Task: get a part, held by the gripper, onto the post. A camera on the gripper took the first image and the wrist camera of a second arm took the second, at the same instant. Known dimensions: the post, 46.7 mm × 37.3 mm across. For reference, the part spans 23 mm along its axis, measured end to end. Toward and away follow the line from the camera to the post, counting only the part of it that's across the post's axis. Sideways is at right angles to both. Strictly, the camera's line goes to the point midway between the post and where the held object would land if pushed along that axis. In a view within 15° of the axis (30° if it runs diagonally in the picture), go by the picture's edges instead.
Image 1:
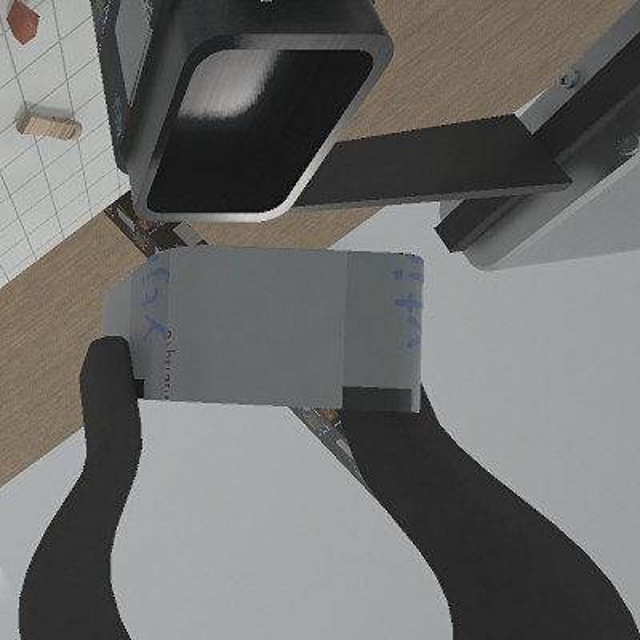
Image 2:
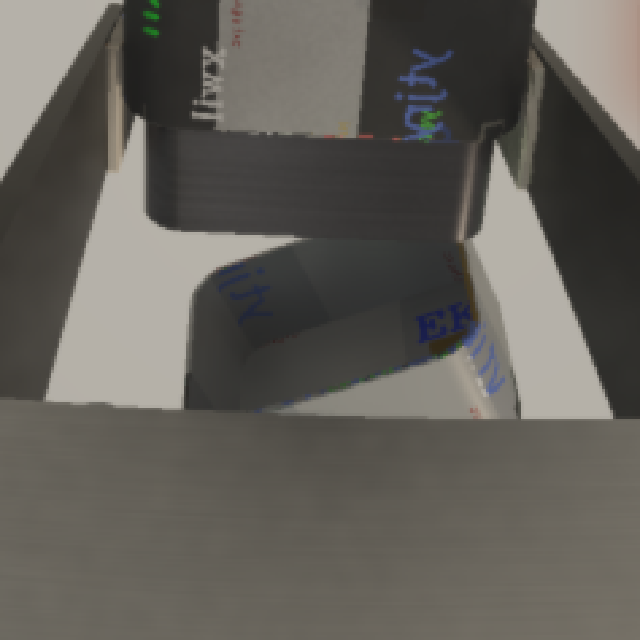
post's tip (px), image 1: (245,144)
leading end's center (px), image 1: (232,280)
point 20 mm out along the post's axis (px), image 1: (267,217)
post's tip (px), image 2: (312,164)
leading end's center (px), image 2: (323,306)
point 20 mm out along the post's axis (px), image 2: (305,274)
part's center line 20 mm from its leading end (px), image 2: (367,385)
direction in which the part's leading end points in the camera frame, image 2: [-0.36, -0.80, -0.48]
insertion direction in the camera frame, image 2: [0.08, -0.89, -0.46]
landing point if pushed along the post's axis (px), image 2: (337,138)
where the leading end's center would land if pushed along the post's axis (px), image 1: (201,158)
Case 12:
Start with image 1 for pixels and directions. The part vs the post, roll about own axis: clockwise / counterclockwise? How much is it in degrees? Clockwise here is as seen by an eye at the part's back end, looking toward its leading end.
0°
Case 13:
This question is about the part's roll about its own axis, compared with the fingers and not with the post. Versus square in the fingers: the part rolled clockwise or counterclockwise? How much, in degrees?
counterclockwise, 1°
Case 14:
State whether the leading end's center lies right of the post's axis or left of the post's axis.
left
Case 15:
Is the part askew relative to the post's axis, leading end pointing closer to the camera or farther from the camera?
closer
